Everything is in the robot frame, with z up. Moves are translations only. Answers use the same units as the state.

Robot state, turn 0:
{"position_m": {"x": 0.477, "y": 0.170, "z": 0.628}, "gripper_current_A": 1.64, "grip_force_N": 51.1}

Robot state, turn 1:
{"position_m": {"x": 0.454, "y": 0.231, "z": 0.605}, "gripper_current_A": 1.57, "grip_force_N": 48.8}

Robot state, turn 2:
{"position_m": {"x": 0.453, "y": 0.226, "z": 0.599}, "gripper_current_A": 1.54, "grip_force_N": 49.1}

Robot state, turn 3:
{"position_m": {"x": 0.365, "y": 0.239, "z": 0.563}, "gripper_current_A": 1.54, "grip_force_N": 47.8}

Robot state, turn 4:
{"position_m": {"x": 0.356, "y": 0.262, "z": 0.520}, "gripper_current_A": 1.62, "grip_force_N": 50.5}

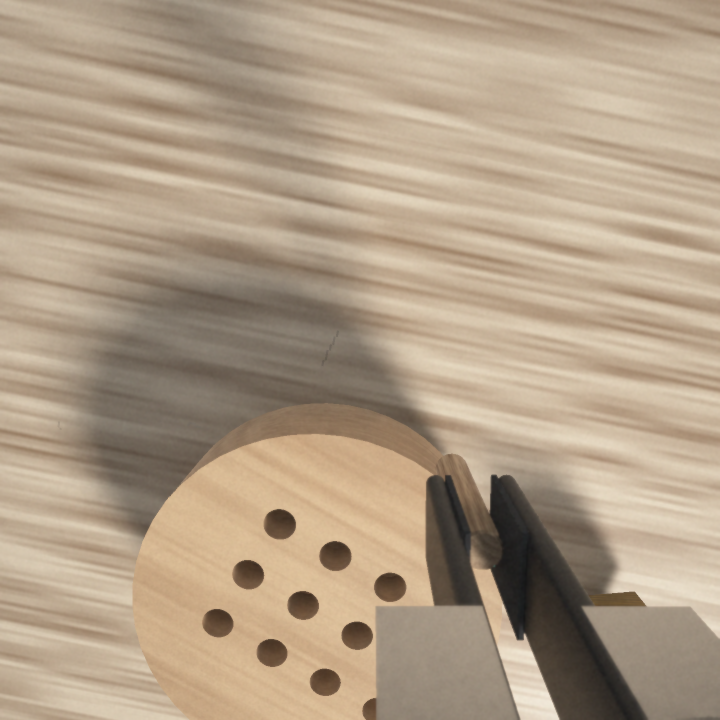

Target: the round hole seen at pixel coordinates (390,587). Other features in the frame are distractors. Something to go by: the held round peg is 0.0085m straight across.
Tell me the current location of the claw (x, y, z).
{"x": 0.356, "y": 0.262, "z": 0.520}

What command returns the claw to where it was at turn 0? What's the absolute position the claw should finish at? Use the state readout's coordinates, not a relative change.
{"x": 0.477, "y": 0.170, "z": 0.628}

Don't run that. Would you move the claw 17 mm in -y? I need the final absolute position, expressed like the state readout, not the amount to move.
{"x": 0.356, "y": 0.245, "z": 0.520}
